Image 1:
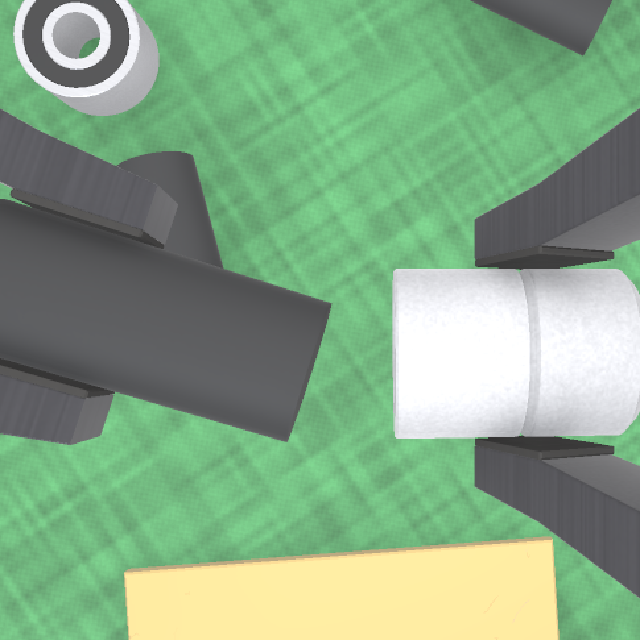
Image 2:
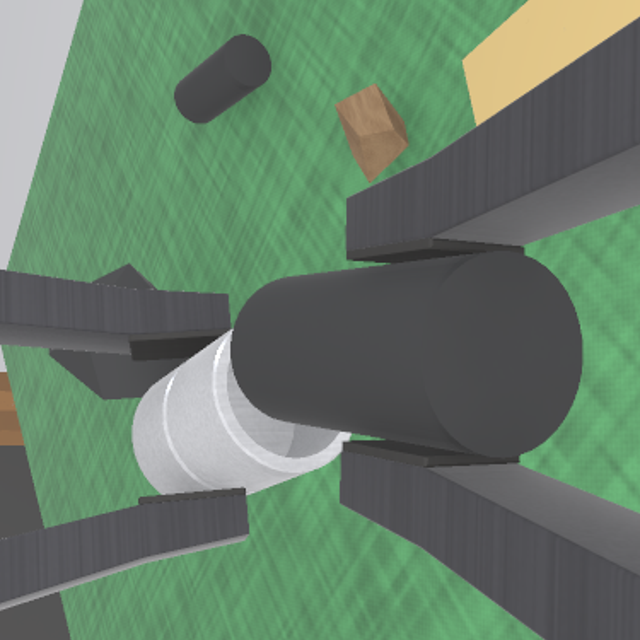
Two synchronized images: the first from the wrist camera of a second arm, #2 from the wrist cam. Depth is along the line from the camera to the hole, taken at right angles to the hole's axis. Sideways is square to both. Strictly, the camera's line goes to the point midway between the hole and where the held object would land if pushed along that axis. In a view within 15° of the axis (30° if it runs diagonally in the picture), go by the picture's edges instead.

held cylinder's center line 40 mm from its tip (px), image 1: (32, 287)
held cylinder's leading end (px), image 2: (297, 349)
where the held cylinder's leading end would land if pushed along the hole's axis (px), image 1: (394, 371)
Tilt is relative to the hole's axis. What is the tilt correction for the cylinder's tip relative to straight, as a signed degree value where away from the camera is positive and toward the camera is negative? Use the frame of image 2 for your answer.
-11°
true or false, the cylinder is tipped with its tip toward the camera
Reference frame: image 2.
false
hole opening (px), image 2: (289, 390)
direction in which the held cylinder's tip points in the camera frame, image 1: [0.95, 0.30, 0.12]
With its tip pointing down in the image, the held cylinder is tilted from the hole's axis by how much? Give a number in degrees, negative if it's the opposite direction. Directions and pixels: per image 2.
-15
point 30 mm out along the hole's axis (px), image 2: (399, 330)
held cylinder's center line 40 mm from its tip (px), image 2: (467, 353)
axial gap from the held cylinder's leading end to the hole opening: 12.4 mm
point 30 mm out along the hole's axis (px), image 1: (194, 355)
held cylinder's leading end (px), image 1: (309, 372)
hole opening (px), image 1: (393, 353)
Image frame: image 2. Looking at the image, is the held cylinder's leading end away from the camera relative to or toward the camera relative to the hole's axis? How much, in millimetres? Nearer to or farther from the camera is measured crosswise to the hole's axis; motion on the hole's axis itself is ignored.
toward, 3.4 mm
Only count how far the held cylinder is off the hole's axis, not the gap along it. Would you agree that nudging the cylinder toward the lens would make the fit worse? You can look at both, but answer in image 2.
Yes
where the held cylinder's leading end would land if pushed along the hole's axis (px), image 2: (258, 372)
